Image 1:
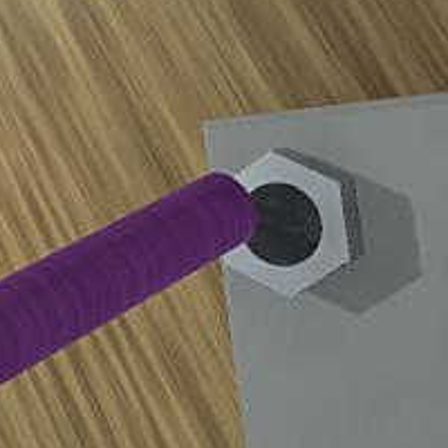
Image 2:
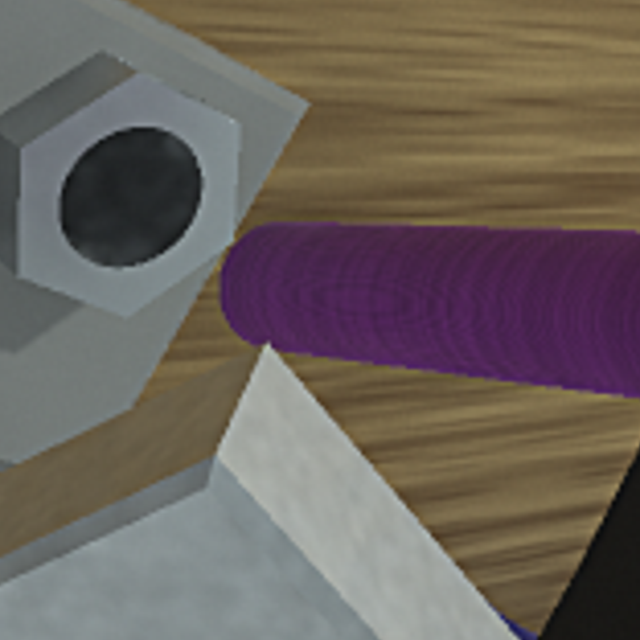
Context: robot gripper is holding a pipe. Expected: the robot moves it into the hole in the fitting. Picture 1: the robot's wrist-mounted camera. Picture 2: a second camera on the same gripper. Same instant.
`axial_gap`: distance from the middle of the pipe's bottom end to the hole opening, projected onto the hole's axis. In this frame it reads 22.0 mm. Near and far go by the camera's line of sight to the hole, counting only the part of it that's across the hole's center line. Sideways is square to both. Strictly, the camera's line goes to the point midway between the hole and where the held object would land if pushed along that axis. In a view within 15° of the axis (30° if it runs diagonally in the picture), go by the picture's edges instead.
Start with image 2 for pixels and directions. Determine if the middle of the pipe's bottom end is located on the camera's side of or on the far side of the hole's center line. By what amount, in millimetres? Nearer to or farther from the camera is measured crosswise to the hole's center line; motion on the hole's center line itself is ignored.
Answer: 5.6 mm to the far side
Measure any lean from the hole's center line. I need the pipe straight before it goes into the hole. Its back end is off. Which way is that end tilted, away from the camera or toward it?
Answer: Toward the camera.
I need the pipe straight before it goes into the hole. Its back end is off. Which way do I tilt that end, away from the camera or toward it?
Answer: Away from the camera.
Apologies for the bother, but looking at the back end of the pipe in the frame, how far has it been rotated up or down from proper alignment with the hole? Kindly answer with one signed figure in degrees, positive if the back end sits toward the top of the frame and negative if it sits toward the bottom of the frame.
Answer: +13°
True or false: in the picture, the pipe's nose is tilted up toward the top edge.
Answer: False
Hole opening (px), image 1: (279, 224)
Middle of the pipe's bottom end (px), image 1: (224, 208)
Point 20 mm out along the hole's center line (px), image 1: (235, 239)
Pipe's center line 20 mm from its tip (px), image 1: (149, 250)
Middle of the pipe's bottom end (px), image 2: (280, 285)
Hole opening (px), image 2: (132, 197)
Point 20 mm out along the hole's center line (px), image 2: (225, 263)
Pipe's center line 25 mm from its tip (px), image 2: (404, 295)
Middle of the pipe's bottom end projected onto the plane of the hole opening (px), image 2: (176, 213)
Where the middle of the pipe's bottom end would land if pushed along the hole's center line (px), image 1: (273, 194)
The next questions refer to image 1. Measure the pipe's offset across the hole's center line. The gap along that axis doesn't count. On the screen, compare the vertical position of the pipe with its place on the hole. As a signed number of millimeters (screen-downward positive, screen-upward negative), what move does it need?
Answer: +5.7 mm
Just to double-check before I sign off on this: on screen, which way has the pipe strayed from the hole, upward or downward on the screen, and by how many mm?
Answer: Upward, 5.7 mm
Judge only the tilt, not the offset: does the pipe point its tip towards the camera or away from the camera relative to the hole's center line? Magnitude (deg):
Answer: 18° towards
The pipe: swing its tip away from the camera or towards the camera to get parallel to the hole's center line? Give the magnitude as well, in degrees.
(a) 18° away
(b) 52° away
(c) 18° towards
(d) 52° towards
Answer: a
